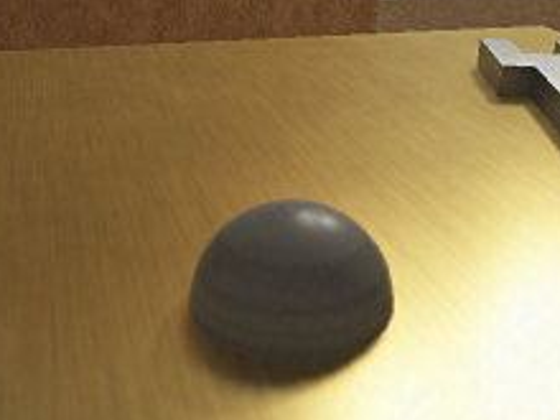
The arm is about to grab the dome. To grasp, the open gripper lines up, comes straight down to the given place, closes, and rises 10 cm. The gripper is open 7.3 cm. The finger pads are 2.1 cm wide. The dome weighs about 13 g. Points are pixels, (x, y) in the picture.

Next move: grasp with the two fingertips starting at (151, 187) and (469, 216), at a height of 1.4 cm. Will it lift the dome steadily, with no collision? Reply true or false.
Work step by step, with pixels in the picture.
Way in: clear.
The fingers overlap it by 0.5 cm from their tips.
They meet a corner or a slope.
That's too steep for friction to hold.
Answer: false
